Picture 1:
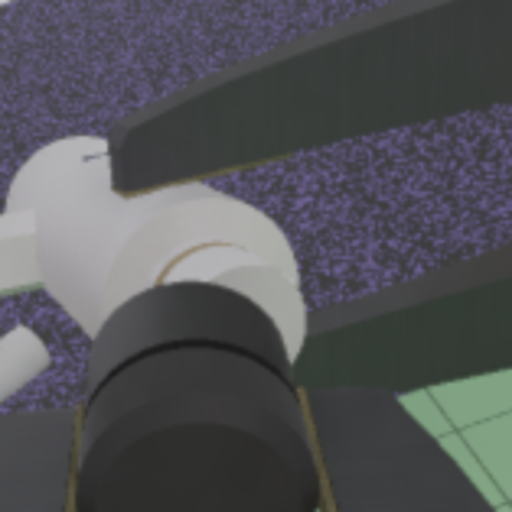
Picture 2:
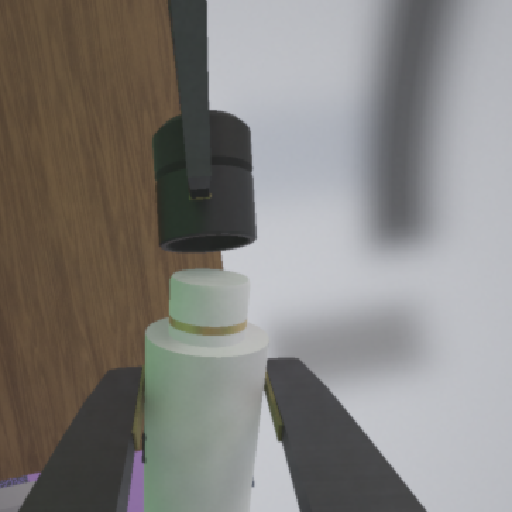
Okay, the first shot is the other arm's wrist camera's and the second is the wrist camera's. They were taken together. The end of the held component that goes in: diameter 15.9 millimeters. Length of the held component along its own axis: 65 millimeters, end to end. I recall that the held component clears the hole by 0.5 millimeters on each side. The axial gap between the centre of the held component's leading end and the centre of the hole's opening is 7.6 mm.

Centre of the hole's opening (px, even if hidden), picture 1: (187, 369)
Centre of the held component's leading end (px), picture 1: (243, 331)
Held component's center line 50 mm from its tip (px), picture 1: (108, 233)
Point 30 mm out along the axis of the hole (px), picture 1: (179, 256)
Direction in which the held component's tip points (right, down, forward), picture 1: [0.32, 0.32, -0.89]
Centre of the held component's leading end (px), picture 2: (210, 276)
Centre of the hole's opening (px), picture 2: (207, 244)
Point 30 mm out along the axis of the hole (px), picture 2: (216, 385)
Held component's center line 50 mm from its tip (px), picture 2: (197, 484)
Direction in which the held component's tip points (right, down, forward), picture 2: [0.04, -0.93, -0.36]
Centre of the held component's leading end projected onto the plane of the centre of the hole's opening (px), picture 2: (208, 238)
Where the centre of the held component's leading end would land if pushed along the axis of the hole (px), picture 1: (249, 365)

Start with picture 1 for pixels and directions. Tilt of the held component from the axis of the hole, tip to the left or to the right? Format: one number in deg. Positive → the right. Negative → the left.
20

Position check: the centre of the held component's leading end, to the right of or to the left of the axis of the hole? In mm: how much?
Right, 6 mm

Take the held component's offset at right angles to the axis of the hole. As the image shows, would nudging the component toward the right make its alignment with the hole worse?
Yes

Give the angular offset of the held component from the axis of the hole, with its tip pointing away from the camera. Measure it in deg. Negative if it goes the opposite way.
-6

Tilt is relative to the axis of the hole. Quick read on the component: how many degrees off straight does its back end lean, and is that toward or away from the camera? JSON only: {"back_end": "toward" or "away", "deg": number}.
{"back_end": "away", "deg": 6}
